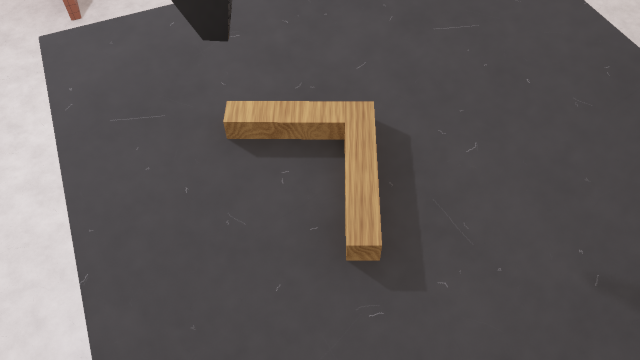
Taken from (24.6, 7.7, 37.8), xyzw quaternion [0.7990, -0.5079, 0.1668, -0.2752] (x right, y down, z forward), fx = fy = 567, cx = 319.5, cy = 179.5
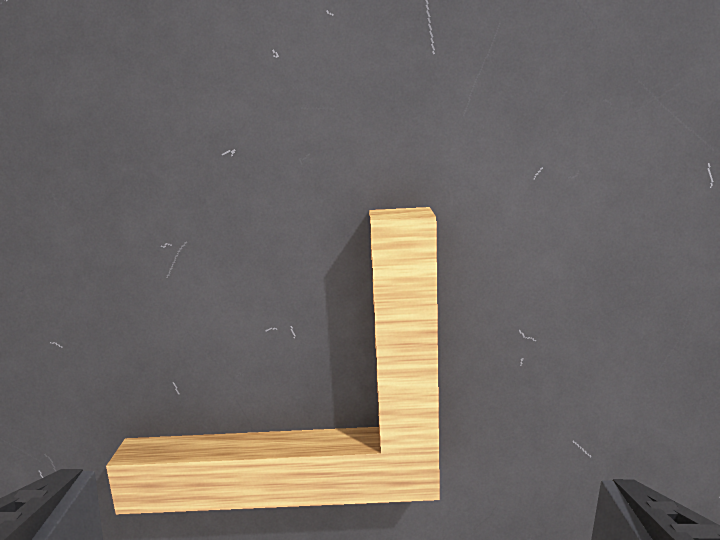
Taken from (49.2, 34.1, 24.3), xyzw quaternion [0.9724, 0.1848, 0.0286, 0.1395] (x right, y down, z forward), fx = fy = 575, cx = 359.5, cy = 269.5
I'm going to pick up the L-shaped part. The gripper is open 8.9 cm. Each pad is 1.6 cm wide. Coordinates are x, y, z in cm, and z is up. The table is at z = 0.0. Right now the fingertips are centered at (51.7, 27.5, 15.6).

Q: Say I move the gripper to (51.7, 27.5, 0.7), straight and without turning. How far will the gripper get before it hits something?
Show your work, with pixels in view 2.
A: Path of the gripper's tip: (348, 511) to (353, 273)
Height above the table: 15.6 cm to 0.7 cm
Nothing is in the way.
Answer: All the way

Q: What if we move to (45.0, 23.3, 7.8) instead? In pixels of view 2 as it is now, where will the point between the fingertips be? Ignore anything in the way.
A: (109, 382)

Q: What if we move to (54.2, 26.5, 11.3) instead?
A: (429, 456)

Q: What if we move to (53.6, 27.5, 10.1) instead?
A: (416, 396)

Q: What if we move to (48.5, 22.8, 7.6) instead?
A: (208, 427)

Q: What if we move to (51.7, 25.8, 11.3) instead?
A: (327, 448)

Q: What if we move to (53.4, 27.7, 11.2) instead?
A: (417, 408)

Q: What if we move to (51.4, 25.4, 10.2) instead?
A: (315, 434)
